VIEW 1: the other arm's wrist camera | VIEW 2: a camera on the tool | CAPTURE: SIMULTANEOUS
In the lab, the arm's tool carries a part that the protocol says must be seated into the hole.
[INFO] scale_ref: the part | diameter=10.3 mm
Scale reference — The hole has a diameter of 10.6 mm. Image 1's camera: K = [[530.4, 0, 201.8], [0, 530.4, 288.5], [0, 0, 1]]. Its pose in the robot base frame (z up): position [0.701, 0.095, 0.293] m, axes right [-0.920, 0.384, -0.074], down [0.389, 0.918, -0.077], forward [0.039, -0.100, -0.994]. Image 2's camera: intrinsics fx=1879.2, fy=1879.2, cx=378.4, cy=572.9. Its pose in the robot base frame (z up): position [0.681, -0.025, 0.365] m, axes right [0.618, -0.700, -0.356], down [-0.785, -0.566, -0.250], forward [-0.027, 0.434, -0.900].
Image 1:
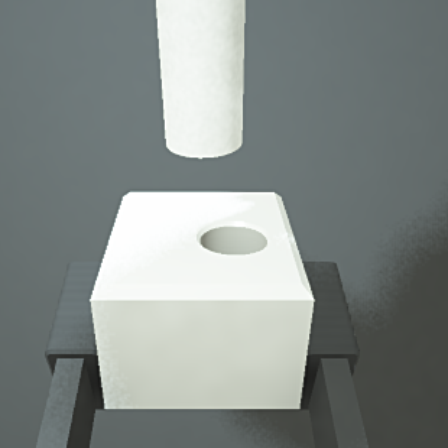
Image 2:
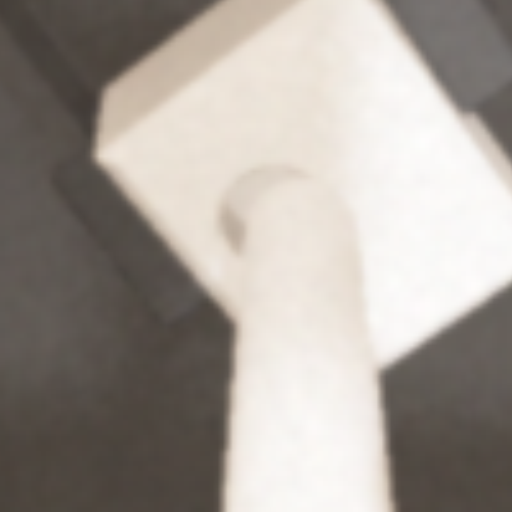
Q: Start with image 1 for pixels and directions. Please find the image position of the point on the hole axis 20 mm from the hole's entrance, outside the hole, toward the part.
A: (238,105)
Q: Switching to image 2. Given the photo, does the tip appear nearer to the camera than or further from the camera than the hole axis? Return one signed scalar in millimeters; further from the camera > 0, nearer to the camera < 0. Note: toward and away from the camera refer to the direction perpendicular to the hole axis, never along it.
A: -5
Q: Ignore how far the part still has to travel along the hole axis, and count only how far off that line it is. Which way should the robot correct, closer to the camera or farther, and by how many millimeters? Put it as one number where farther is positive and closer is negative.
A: +5 mm
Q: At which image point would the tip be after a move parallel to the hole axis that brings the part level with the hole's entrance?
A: (295,172)
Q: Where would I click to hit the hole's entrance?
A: (275,222)
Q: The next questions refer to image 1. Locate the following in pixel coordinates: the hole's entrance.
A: (233,237)
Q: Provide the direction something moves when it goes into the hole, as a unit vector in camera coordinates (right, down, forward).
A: [0.00, 0.84, 0.54]
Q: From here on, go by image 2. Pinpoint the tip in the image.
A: (302,235)
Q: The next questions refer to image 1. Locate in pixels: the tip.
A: (204,141)
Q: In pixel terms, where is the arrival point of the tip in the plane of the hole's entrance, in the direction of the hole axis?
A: (203,245)
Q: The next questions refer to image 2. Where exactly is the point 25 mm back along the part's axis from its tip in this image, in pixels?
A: (304,329)
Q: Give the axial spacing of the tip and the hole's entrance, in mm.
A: 16 mm
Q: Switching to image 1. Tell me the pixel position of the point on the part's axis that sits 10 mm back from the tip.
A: (202,64)
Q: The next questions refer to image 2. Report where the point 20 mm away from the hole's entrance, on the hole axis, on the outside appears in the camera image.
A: (282,307)
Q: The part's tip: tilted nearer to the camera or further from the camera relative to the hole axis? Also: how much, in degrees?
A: further, 6 degrees
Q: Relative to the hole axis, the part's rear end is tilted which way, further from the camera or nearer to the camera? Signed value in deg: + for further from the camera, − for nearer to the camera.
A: -6
